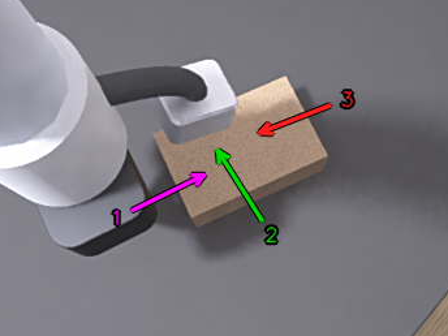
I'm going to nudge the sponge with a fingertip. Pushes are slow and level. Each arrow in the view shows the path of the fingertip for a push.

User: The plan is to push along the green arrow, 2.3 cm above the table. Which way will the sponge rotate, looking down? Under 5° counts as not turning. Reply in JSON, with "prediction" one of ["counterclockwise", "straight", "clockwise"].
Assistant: {"prediction": "clockwise"}
